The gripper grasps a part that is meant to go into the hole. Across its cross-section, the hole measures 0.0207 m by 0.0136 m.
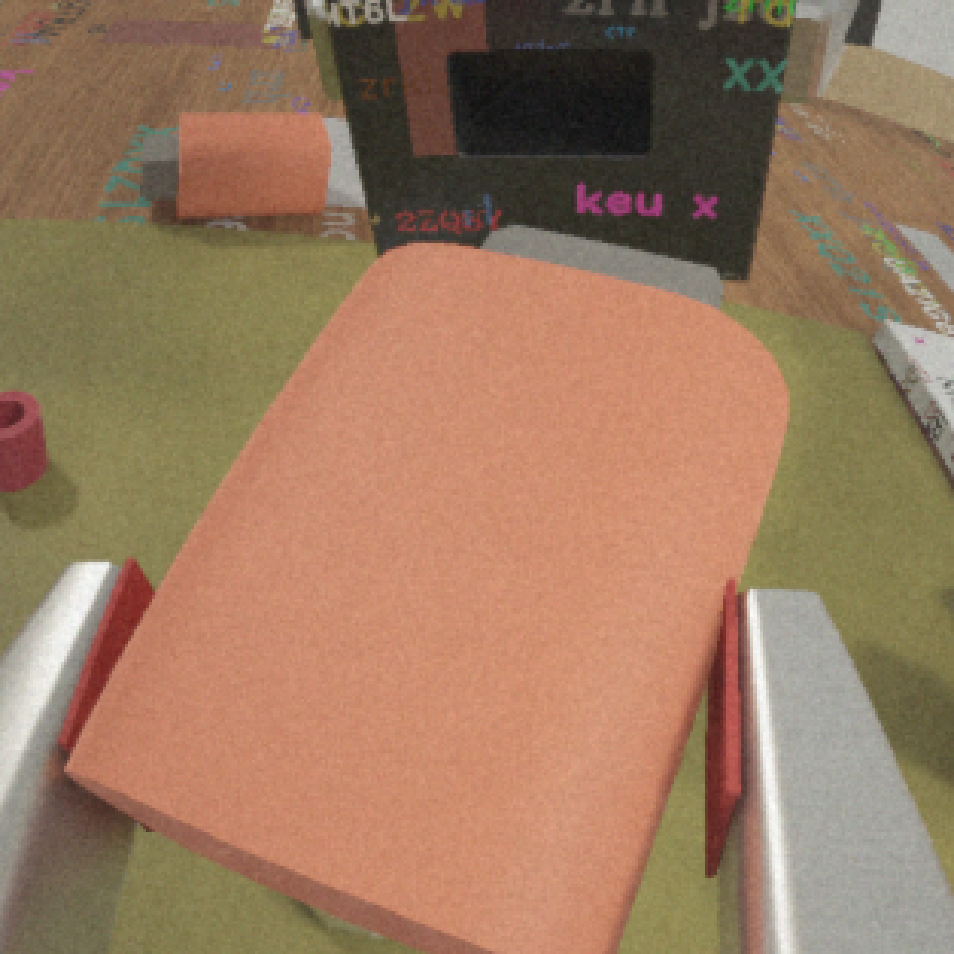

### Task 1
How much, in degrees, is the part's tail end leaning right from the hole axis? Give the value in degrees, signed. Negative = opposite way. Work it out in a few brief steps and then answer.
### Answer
Tip at x=611, y=294
50 mm back along its center line: x=339, y=867
If it were straight, that would be at x=590, y=919
The difference has a component of 255.4 px left
At about 16.77 px/mm, that's 255.4 / 16.77 = 15.2 mm
Its tail end leans asin(15.2 / 50) = 18° that way, so its tip points right
Answer: -18
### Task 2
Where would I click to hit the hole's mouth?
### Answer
x=550, y=105
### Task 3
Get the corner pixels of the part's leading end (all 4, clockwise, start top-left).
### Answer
x=511, y=224, x=717, y=269, x=706, y=363, x=520, y=317
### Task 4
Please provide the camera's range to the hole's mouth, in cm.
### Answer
10.4 cm
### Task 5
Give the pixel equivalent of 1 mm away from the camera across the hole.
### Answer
7.7
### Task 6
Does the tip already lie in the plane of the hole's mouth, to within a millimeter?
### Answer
No
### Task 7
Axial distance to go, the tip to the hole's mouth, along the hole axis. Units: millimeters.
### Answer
29.2 mm
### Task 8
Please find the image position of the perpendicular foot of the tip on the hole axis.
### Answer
x=522, y=290
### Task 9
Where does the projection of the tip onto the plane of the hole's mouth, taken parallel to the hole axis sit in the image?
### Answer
x=622, y=108
